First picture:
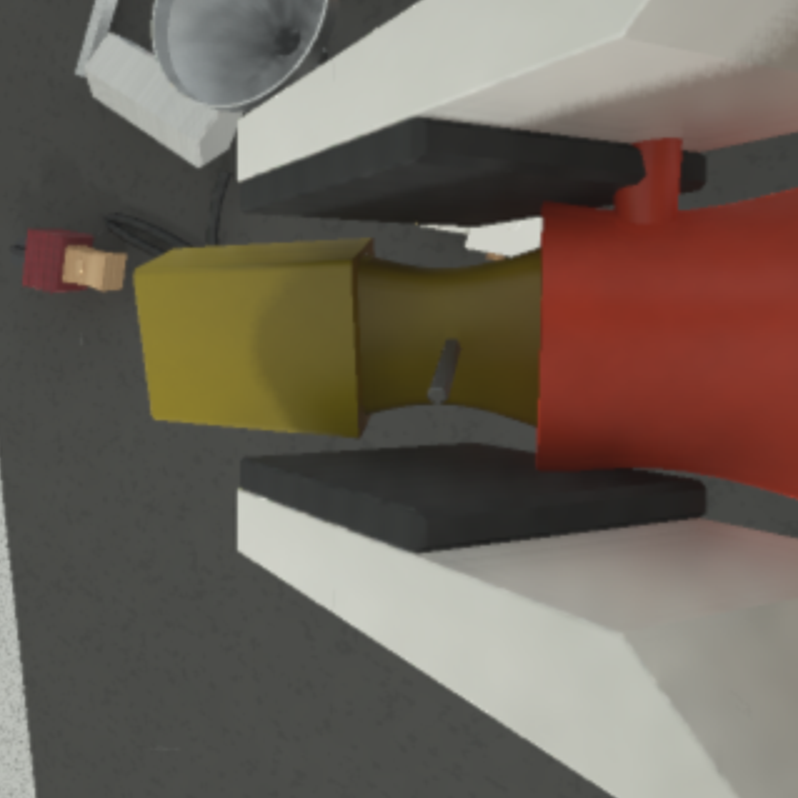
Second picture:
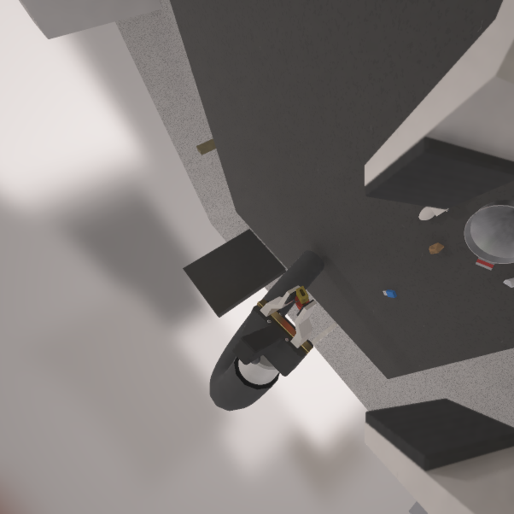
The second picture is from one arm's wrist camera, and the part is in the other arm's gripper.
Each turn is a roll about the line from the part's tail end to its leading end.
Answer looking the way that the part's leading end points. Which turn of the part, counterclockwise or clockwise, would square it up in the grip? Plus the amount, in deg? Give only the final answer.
18° clockwise
